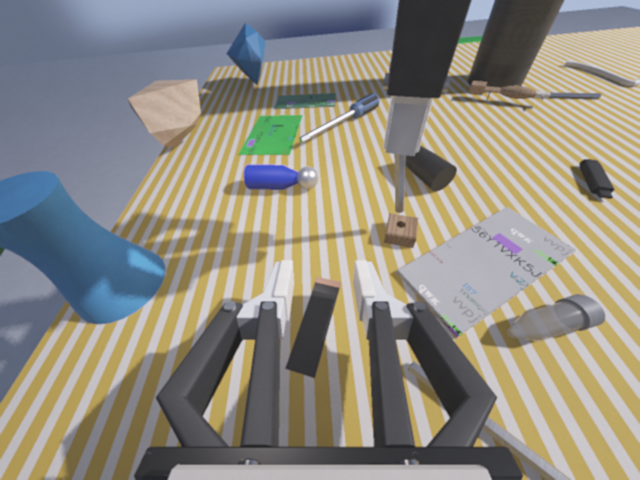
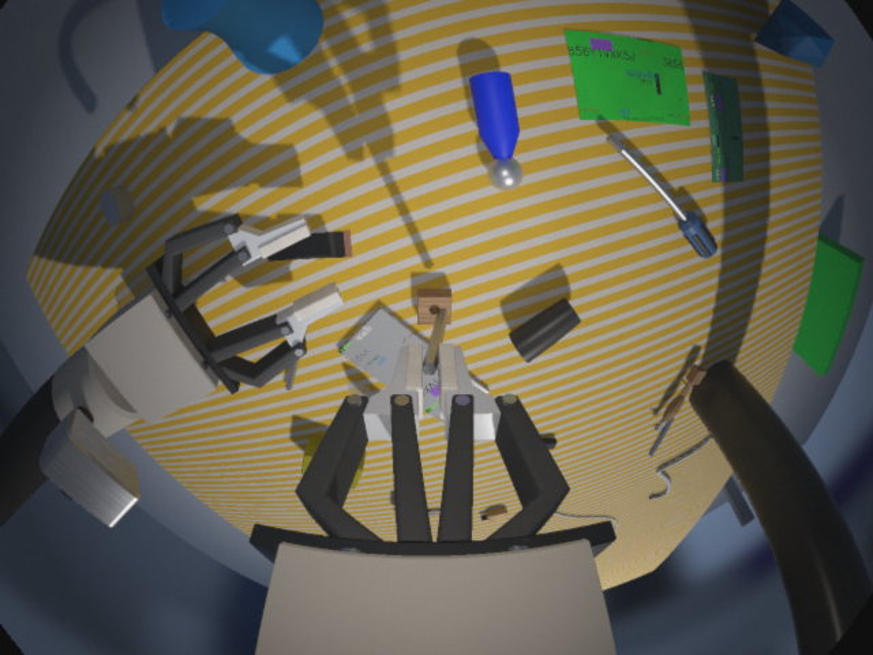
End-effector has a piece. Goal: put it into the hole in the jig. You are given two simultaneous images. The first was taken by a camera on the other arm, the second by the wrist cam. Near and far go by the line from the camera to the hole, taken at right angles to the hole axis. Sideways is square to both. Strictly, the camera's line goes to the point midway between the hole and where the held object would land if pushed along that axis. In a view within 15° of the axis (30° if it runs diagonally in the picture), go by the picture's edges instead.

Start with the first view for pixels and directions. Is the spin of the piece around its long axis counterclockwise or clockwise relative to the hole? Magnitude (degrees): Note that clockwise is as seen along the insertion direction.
Unclear from this view: somewhere between 16.0° clockwise and 15.0° counterclockwise. A closer look or another angle would help.
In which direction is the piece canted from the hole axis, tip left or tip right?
right
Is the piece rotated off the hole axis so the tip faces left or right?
right
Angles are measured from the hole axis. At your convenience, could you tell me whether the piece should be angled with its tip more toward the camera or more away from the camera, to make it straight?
Toward
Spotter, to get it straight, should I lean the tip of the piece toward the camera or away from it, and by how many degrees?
Toward the camera, 8.2°
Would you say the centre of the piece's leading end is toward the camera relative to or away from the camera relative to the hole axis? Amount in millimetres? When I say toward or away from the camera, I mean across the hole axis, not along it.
away, 4 mm
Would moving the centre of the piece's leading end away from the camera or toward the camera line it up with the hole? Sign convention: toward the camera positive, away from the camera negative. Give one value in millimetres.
4
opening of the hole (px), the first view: [401, 224]
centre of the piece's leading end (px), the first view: [399, 210]
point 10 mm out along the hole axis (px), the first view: [403, 213]
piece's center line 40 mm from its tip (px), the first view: [399, 161]
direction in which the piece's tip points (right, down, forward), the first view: [0.25, 0.55, 0.79]
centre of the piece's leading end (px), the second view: [443, 312]
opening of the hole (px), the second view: [434, 309]
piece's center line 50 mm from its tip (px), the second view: [433, 353]
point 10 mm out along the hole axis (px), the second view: [435, 318]
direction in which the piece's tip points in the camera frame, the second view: [0.13, -0.35, 0.93]
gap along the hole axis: 8 mm
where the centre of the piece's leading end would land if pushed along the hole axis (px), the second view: [442, 305]
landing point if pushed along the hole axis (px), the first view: [397, 219]
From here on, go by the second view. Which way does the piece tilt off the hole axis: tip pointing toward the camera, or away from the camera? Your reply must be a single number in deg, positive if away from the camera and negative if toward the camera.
9.7
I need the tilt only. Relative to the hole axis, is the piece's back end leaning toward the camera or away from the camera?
toward
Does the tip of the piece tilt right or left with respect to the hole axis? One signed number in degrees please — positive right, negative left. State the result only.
6.7
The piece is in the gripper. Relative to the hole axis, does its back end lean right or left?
left
